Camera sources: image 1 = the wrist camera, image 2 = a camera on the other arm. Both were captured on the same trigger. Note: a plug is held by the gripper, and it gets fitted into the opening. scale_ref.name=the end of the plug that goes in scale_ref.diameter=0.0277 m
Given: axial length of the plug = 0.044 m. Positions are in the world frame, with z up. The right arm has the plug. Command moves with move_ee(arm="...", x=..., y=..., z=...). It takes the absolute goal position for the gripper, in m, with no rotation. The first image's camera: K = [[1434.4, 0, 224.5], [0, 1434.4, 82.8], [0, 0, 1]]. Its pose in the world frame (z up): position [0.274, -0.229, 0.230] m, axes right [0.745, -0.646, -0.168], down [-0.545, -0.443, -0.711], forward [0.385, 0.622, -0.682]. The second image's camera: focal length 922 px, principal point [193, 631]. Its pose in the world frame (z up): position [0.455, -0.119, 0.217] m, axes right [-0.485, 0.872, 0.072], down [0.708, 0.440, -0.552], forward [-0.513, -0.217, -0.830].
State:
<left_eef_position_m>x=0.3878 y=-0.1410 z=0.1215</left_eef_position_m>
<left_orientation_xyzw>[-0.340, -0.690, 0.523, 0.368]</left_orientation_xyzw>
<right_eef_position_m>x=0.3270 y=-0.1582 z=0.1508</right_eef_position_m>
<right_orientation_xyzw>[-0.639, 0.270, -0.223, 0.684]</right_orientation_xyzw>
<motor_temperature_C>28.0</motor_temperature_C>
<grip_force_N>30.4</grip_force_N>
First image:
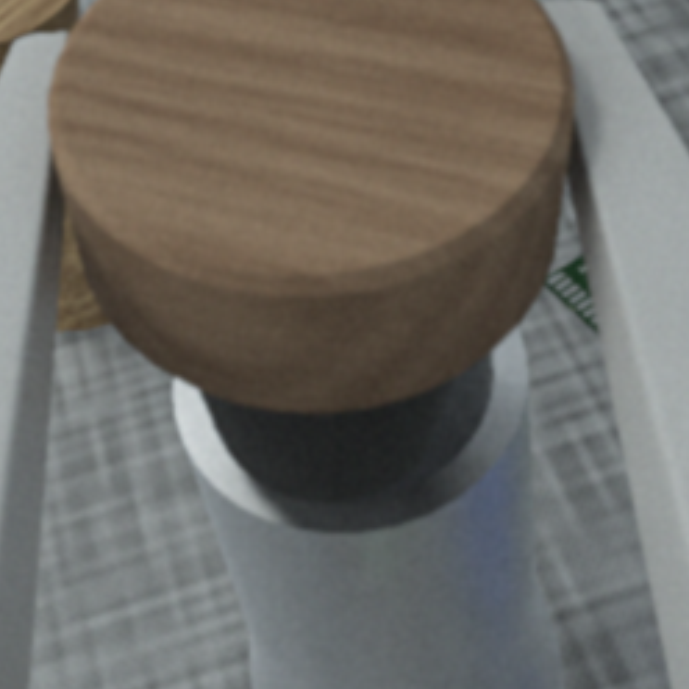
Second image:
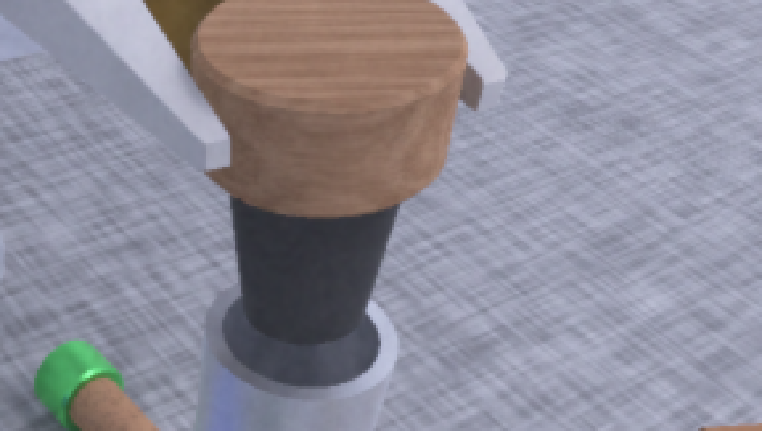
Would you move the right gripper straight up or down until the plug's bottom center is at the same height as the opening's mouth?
move_ee(arm="right", x=0.3270, y=-0.1582, z=0.1484)
